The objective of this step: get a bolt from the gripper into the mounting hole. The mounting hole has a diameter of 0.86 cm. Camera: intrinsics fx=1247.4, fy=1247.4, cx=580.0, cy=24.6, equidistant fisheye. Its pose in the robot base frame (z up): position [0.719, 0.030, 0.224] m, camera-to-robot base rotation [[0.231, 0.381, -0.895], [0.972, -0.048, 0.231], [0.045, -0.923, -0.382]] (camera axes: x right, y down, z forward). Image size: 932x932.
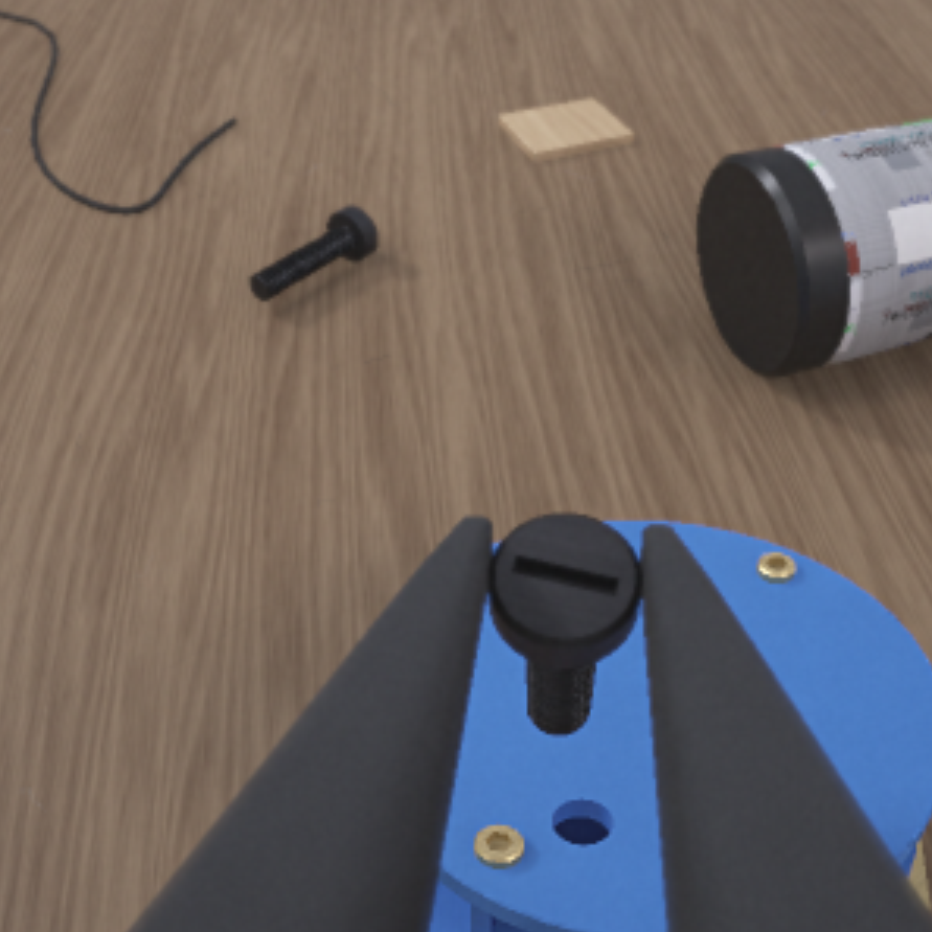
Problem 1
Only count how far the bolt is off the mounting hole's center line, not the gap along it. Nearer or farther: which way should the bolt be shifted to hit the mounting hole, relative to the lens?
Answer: Farther

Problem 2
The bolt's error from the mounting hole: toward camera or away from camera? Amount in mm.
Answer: Toward camera, 3.7 mm.

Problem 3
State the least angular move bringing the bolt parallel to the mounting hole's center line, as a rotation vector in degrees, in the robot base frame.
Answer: [-7, -22, 0]

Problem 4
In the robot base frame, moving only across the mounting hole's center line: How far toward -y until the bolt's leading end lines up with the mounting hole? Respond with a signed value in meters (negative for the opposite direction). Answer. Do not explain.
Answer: -0.0052

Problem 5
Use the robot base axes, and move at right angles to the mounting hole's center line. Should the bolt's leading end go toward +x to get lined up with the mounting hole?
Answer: no

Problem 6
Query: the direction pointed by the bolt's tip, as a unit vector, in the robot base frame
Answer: [-0.27, 0.08, -0.96]

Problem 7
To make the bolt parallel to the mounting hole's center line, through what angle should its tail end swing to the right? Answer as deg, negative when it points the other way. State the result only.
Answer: 0

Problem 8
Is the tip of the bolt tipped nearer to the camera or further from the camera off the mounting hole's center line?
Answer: further

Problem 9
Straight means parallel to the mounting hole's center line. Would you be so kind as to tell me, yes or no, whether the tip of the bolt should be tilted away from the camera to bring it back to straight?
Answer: No

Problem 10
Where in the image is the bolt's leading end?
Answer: [558, 708]

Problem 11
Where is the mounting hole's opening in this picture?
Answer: [582, 821]

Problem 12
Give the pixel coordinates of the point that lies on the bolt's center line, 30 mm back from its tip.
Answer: [563, 614]

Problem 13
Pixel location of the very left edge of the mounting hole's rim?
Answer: [551, 819]

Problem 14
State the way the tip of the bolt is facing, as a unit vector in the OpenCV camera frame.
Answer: [-0.03, 0.78, 0.63]

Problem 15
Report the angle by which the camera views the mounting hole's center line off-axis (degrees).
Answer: 38°

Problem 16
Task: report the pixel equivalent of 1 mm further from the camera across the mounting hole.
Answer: 5.3

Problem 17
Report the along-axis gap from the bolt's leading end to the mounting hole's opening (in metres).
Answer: 0.0283 m

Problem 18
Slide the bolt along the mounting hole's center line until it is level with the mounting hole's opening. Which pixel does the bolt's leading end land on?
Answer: [549, 839]

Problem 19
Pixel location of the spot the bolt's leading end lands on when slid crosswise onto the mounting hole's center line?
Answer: [595, 690]

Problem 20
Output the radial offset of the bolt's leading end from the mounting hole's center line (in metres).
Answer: 0.0057 m
